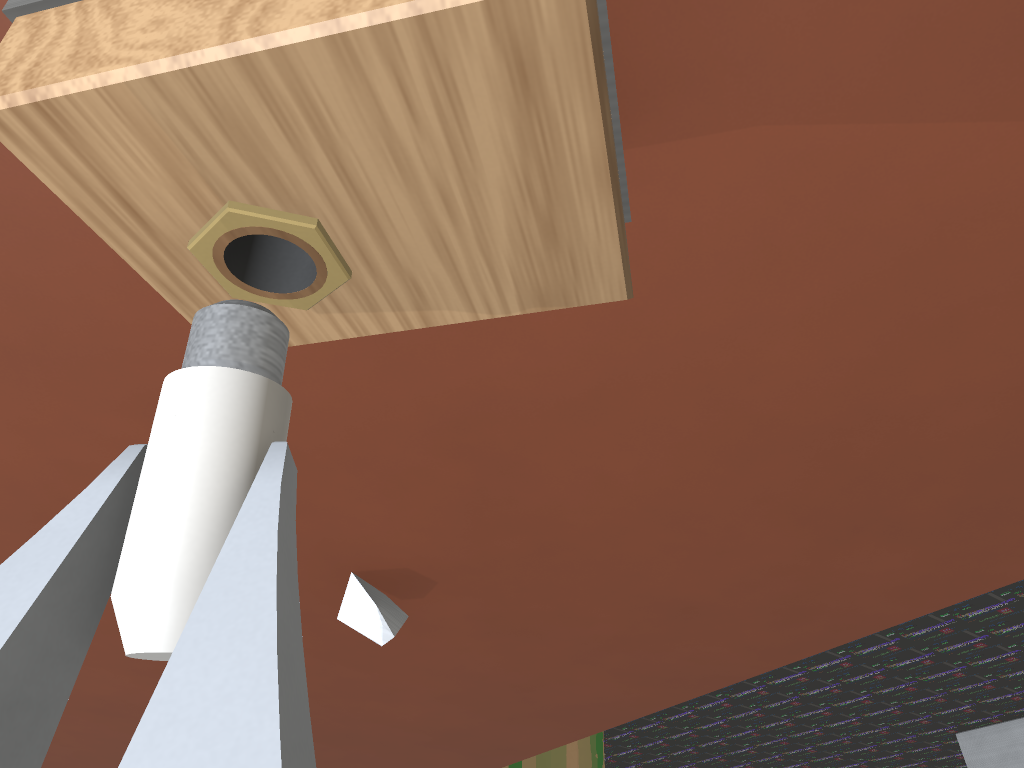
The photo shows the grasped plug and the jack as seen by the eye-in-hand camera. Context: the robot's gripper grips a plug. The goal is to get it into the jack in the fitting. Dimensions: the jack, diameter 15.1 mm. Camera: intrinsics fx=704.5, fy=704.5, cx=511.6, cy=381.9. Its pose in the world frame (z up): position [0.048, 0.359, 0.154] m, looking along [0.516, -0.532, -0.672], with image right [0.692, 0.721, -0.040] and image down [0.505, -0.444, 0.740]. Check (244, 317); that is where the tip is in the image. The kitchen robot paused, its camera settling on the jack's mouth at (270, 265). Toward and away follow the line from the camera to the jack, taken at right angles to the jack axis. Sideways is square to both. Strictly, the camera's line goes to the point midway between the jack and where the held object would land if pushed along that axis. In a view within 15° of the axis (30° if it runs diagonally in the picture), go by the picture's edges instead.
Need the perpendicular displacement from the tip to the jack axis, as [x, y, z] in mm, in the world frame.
[1.2, 2.9, 0.1]
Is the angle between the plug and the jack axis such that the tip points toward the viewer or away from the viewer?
Toward
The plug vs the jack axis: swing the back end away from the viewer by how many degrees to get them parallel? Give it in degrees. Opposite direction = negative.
-4
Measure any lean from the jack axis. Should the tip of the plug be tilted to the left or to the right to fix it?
The tip should be tilted to the right.
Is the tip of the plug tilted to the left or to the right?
The tip is tilted to the left.
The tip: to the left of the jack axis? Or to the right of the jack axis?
Left
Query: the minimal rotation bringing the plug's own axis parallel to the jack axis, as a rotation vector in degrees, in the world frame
[-3, -3, 0]
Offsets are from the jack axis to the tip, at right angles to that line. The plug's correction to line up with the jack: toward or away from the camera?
Toward
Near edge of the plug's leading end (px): (248, 301)
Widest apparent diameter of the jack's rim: 95 px
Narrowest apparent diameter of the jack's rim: 55 px
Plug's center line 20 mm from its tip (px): (222, 430)
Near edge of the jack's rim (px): (277, 237)
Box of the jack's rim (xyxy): [223, 234, 316, 293]
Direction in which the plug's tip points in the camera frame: [0.00, -0.89, 0.45]
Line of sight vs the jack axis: 52 deg
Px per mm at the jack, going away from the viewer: 3.7
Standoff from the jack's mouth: 10 mm
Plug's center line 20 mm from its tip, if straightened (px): (218, 425)
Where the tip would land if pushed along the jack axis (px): (255, 270)
